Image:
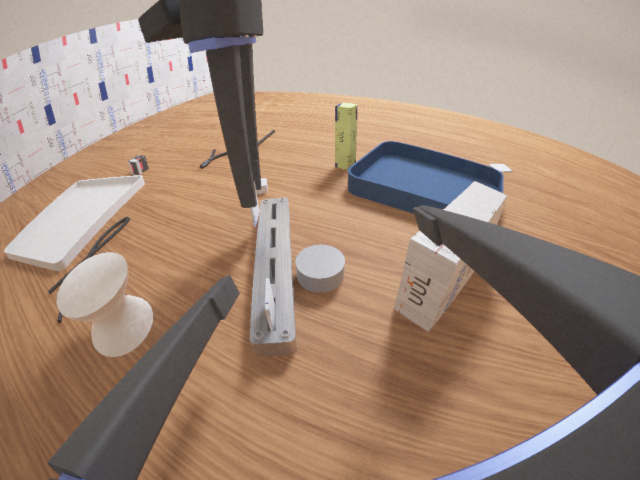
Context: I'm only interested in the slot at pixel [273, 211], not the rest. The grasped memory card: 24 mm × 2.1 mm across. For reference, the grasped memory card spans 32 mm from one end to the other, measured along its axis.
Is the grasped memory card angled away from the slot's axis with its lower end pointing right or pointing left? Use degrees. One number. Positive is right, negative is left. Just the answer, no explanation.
0

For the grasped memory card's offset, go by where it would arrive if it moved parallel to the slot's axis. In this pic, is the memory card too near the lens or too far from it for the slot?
Too near
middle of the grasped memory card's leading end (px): x=256, y=218
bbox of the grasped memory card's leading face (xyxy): [253, 210, 259, 226]
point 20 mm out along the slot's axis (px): x=271, y=192
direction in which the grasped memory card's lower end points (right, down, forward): [0.02, 0.78, 0.63]
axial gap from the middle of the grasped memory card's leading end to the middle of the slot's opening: 2 mm
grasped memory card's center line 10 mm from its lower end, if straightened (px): x=254, y=208
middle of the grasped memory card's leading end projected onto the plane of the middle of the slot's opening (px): x=256, y=220
